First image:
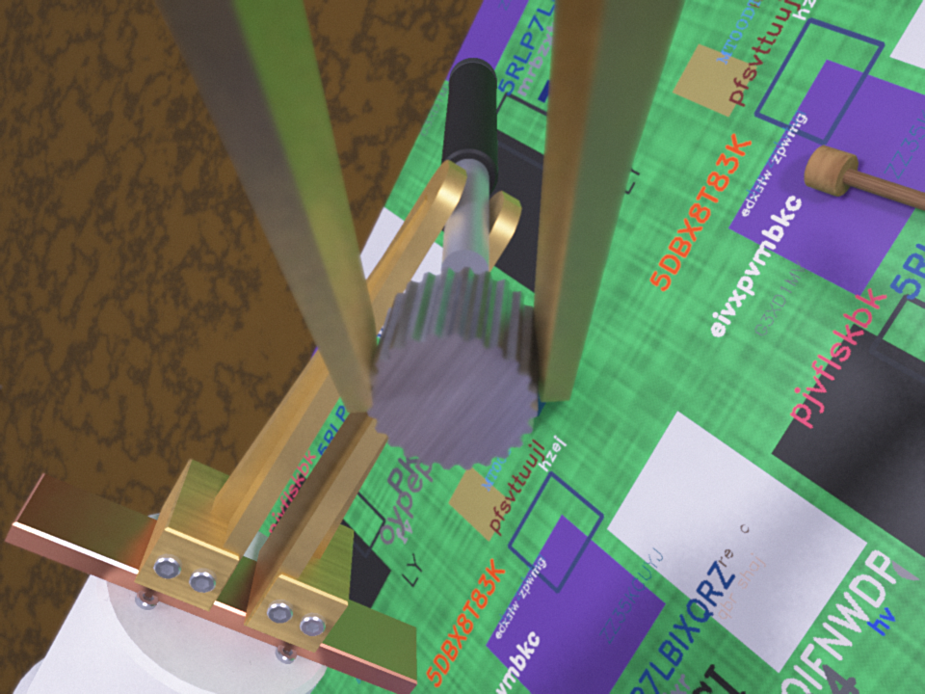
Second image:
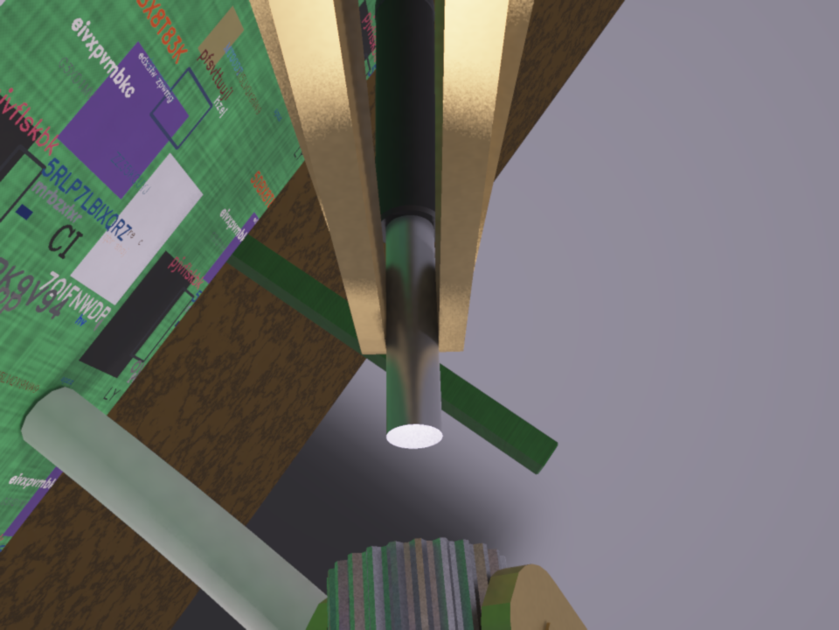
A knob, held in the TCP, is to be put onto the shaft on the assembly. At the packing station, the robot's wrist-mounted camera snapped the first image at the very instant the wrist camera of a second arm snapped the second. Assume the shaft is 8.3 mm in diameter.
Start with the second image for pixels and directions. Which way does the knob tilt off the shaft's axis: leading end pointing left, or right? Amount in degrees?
left, 3.3°
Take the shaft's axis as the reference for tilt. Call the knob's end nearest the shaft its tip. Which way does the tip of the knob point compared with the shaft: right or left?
Left
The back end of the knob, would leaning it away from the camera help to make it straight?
Yes
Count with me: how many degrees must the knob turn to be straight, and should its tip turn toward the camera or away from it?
2.4 degrees, toward the camera.
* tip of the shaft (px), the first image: (464, 270)
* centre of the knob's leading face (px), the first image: (462, 334)
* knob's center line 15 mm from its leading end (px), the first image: (452, 392)
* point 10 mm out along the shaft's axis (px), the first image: (463, 301)
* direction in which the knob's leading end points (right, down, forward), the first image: [0.09, -0.57, 0.82]
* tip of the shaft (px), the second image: (414, 436)
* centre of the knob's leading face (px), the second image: (417, 571)
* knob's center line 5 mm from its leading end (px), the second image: (420, 608)
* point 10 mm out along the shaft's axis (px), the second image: (416, 501)
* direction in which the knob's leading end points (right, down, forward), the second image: [-0.08, -0.81, 0.58]
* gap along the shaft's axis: 19.9 mm
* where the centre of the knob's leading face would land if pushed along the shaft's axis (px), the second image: (414, 436)
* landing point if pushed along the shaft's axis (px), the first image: (465, 271)
